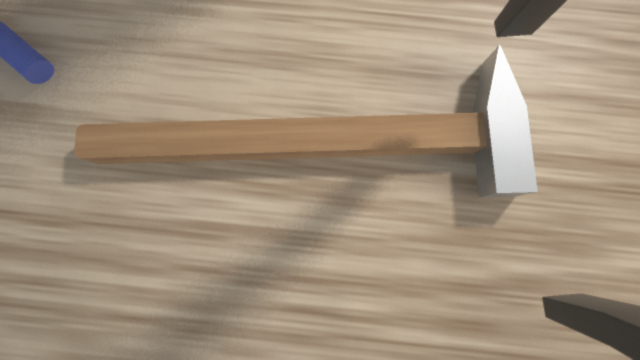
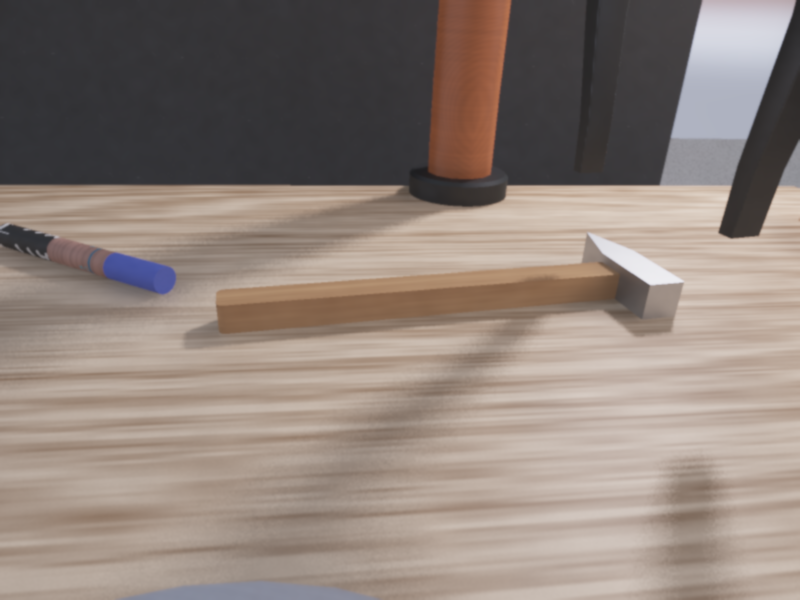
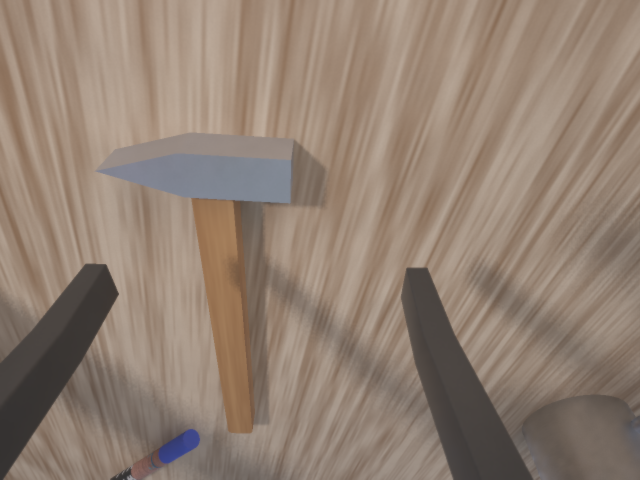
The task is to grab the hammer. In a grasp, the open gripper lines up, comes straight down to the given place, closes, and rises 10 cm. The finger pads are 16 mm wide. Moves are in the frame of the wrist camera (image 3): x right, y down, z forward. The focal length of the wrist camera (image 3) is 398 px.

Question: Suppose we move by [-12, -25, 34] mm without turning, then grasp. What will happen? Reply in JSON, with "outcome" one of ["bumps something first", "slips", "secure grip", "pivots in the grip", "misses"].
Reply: {"outcome": "misses"}
